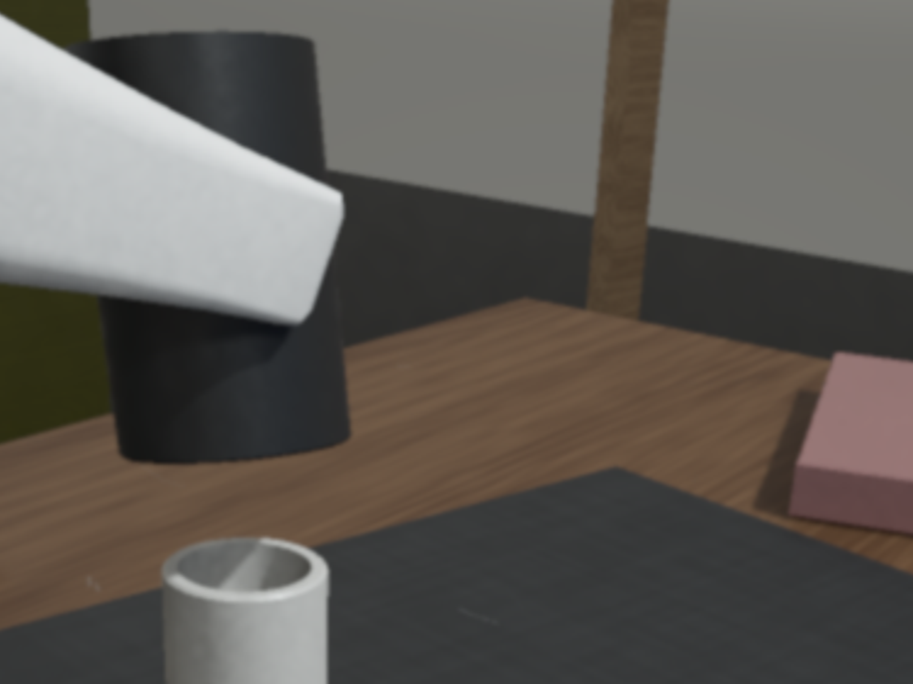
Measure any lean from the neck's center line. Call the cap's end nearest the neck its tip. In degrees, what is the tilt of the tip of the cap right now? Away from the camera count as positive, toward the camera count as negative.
-11°
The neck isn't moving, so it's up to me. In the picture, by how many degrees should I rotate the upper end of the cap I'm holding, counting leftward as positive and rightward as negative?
-6°
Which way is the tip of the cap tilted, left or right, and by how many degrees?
Right, 6 degrees
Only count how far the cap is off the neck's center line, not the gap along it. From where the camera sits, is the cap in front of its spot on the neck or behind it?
behind
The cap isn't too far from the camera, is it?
Yes, it is.
